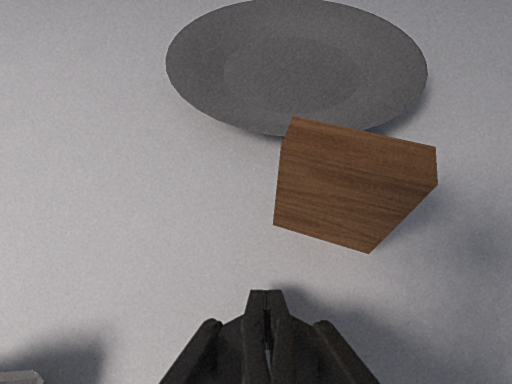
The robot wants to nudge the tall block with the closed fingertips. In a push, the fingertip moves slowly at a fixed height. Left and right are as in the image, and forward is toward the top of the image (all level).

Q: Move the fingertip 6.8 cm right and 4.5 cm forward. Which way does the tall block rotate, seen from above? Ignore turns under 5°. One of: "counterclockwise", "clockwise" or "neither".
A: counterclockwise

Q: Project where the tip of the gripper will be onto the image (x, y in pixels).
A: (377, 226)
